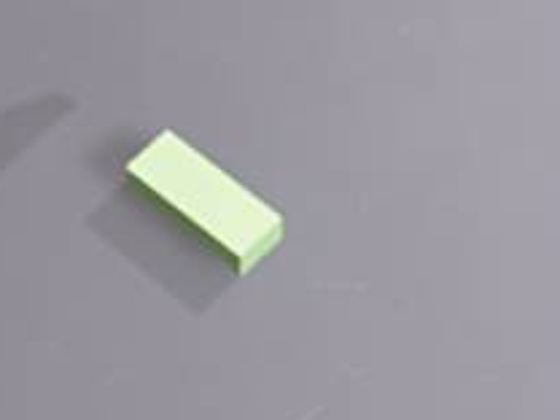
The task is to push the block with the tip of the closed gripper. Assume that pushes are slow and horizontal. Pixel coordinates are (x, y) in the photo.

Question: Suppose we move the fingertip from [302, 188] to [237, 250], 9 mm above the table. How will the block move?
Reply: It slides, and turns clockwise by about 40° (seen from above).
